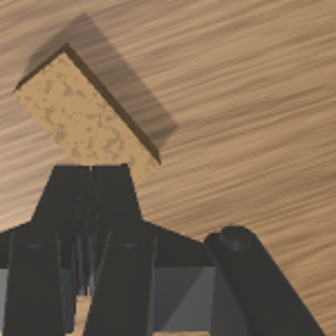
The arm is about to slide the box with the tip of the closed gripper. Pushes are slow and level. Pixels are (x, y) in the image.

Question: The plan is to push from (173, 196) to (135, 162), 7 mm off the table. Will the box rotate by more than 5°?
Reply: No.
